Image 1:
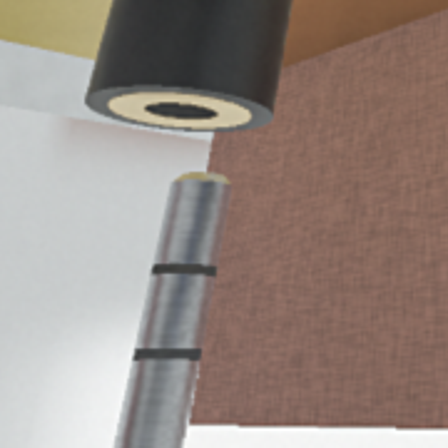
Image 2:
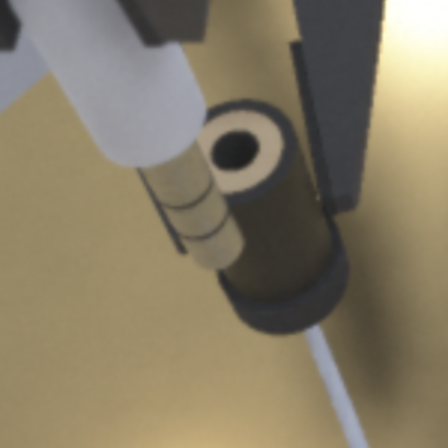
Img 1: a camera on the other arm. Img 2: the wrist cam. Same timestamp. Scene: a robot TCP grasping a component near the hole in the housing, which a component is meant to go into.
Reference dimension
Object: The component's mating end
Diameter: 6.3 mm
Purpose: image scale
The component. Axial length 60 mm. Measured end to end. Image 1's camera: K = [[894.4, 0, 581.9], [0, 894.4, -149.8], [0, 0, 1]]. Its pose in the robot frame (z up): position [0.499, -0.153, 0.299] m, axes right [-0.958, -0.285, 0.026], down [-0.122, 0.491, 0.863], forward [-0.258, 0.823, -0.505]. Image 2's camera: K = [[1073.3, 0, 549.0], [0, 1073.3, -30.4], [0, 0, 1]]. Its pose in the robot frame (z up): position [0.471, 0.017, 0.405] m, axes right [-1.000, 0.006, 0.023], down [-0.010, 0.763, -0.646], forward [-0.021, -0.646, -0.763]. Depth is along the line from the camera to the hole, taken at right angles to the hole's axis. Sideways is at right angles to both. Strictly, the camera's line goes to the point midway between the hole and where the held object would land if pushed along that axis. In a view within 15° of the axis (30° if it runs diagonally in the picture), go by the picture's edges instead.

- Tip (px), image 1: [203, 176]
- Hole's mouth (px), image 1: [181, 111]
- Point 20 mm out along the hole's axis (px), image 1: [128, 350]
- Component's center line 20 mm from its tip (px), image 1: [160, 390]
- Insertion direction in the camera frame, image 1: [-0.01, -0.86, 0.51]
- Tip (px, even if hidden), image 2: [218, 250]
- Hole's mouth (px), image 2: [234, 150]
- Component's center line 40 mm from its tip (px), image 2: [121, 63]
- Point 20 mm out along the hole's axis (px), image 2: [198, 65]
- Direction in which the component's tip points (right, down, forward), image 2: [0.00, 0.65, 0.76]
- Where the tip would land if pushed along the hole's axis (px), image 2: [224, 260]
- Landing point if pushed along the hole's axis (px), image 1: [209, 148]
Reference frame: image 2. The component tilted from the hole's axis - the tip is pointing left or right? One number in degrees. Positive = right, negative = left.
0
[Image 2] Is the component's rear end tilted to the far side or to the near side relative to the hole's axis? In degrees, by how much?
0°
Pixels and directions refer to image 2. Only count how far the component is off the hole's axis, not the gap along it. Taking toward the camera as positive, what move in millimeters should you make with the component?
-14 mm
